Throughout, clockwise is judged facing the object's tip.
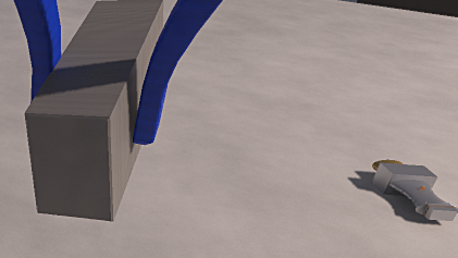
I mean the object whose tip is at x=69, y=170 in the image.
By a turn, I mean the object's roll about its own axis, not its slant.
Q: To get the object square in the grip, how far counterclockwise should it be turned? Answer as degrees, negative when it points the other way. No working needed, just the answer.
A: -9
